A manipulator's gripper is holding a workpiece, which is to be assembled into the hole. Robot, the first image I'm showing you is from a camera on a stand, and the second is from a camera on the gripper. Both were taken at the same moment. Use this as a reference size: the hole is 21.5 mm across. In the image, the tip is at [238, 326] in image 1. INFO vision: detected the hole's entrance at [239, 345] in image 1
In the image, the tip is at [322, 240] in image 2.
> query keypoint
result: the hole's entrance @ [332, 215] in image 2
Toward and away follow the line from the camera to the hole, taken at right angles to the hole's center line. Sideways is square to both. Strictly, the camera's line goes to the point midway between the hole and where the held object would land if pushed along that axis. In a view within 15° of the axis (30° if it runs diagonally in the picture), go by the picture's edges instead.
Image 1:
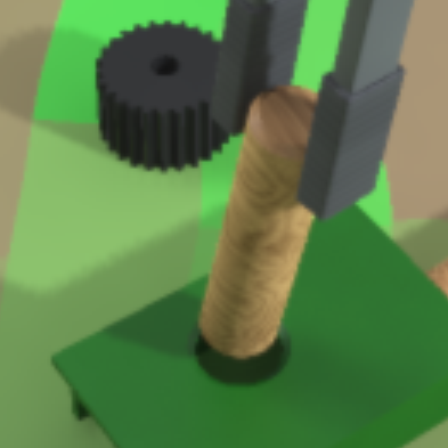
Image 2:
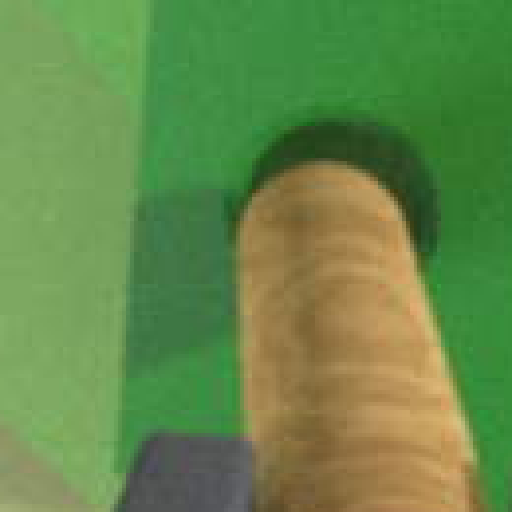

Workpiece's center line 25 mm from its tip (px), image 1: [252, 272]
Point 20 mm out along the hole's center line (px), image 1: [240, 293]
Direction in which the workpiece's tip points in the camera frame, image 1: [-0.21, 0.62, 0.75]
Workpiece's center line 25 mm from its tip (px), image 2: [335, 320]
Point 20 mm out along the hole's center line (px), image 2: [305, 270]
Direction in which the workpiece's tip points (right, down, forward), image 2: [-0.11, -0.49, 0.87]
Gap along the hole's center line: 8.0 mm
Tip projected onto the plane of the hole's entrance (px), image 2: [332, 219]
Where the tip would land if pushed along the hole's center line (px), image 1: [237, 346]
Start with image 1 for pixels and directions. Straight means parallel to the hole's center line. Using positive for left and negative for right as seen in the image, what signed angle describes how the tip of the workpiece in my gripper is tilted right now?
7°
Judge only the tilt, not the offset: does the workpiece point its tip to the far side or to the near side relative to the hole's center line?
Far side
